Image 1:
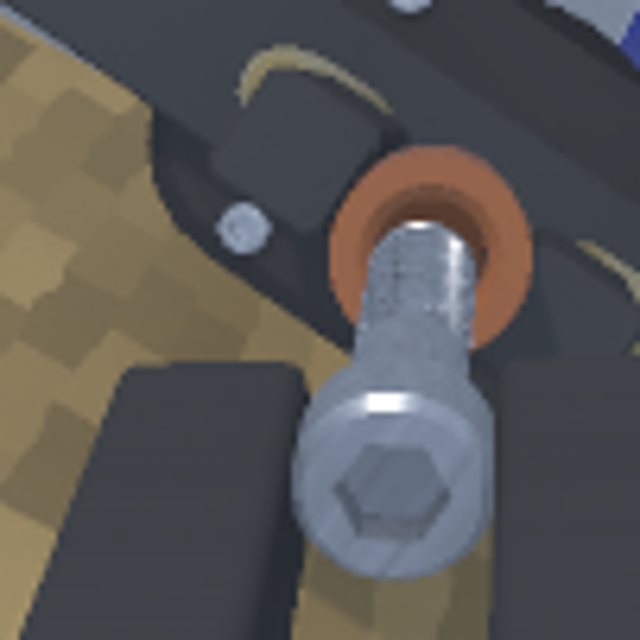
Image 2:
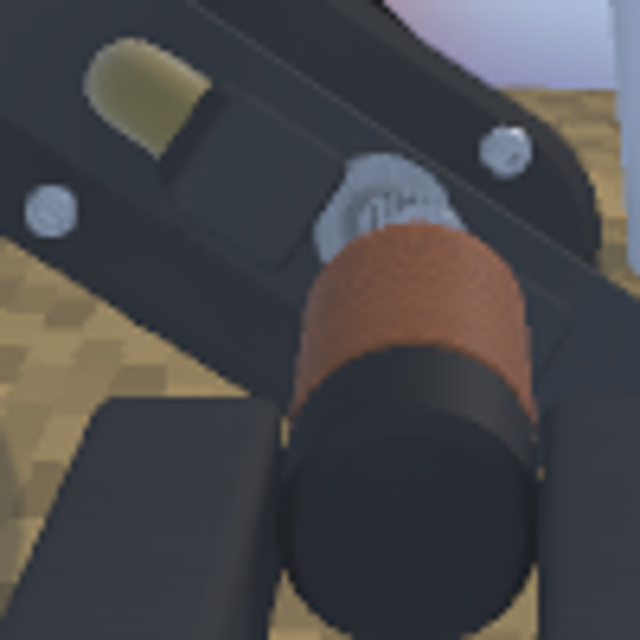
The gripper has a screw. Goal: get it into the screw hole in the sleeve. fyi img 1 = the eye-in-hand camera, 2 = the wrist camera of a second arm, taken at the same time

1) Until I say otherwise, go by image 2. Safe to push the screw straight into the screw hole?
Not yet. Swing the screw's tail end 7.4° right and 16.6° towards the camera, pivoting on its tip. Then push it straight in.
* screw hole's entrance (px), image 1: (430, 256)
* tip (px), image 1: (423, 270)
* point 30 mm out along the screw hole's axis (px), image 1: (424, 310)
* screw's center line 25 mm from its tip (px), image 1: (392, 492)
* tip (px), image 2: (423, 252)
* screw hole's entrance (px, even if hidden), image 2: (415, 325)
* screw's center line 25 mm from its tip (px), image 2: (377, 220)
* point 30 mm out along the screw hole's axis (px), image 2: (420, 146)
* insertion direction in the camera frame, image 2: [0.05, 0.23, -0.97]
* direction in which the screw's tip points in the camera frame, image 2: [0.19, -0.05, -0.98]
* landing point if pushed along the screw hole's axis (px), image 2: (421, 326)
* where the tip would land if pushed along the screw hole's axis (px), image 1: (425, 253)
